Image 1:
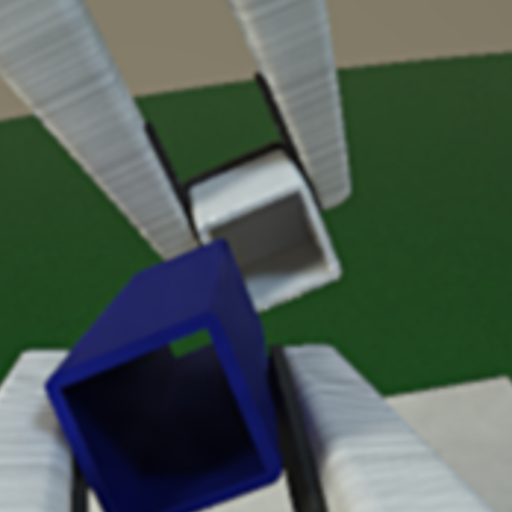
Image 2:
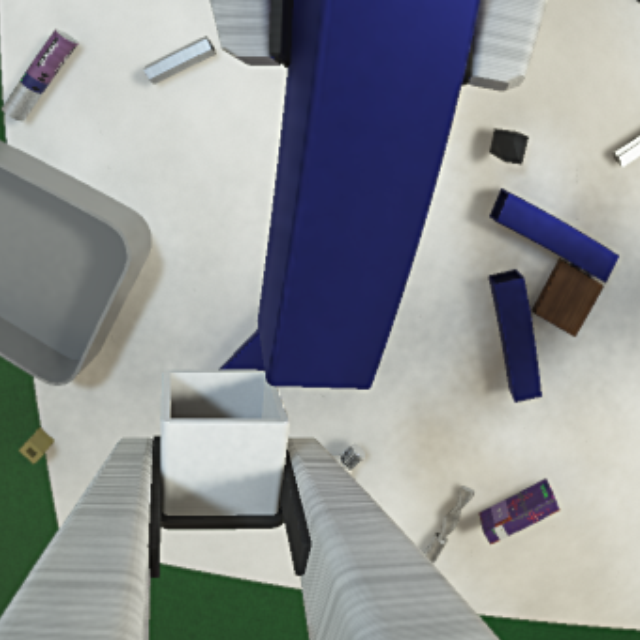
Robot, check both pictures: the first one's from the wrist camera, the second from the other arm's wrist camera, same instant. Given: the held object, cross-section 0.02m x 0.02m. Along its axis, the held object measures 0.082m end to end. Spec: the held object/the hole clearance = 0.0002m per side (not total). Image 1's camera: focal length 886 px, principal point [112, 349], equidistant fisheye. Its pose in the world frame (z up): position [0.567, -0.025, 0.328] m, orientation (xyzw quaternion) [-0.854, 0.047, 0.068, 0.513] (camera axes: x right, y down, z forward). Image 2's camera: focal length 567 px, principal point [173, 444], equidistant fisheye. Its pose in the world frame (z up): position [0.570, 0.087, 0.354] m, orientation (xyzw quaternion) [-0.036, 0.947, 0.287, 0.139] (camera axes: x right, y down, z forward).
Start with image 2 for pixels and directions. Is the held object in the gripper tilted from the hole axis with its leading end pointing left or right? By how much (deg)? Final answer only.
Left, 4 degrees
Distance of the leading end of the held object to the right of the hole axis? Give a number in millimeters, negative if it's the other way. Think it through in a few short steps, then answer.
Leading end at [312, 350], hole at [221, 393]
Gap along the axis ≈ 10.0 mm
Pushed straight in, it lands at [307, 397]
Its miss has a component of 85.9 px right
Scale that way ≈ 5.05 px/mm
Offset = 85.9 / 5.05 = 17.0 mm
Answer: 17.0
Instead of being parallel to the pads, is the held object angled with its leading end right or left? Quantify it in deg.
Left, 8 degrees
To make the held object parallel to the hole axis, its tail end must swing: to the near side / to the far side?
Far side
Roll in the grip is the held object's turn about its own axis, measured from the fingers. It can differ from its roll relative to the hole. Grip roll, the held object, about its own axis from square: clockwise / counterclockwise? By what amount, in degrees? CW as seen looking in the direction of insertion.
Counterclockwise, 23 degrees
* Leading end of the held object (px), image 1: [197, 302]
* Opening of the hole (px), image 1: [271, 252]
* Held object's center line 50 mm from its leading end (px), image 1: [182, 361]
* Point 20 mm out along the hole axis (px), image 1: [290, 296]
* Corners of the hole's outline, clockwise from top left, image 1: [206, 230], [299, 189], [333, 273], [244, 311]
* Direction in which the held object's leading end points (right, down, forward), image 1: [0.14, -0.22, 0.97]
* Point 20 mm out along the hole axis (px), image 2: [225, 296]
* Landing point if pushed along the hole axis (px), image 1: [193, 280]
